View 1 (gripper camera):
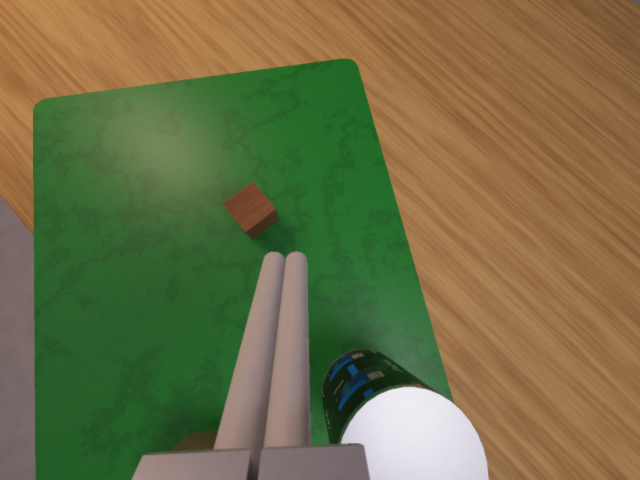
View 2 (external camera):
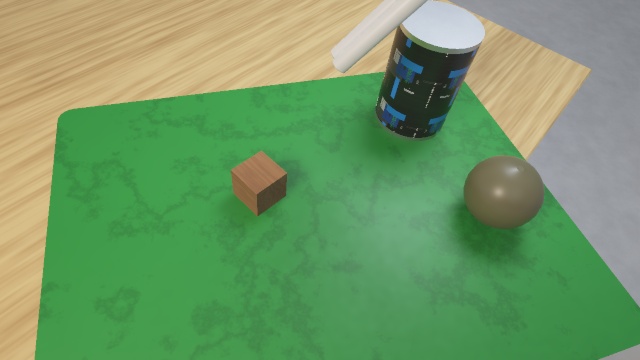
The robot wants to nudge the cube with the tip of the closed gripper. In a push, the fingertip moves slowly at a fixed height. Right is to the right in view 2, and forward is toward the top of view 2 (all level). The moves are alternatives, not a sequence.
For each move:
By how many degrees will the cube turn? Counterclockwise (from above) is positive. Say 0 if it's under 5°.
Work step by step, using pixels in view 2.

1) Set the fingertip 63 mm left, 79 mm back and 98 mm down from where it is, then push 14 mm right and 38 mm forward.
Center of mass: (259, 183)
Path: (244, 220) to (266, 182)
Looking along the push, its line passes 5 mm right of the center of mass.
Pushing on the right turns it counterclockwise.
Answer: 56

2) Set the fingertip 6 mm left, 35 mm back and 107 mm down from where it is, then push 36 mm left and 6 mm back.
Center of mass: (259, 183)
Path: (315, 187) to (273, 189)
The line of the push goes through the center of mass.
The fingertip meets that side 37° from head-on, so it slides along it, and the force ends up left of the center of mass.
That turns it clockwise.
Answer: -6

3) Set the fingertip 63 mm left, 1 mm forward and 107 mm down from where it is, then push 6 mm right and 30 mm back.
Center of mass: (259, 183)
Path: (254, 152) to (257, 178)
The line of the push goes through the center of mass.
The fingertip meets that side 35° from head-on, so it slides along it, and the force ends up left of the center of mass.
That turns it clockwise.
Answer: -11

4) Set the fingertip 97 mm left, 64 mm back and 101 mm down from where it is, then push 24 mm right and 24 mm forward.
Center of mass: (259, 183)
Path: (204, 204) to (238, 182)
Looking along the push, its line passes 15 mm left of the center of mass.
Pushing on the left turns it clockwise.
Answer: -42
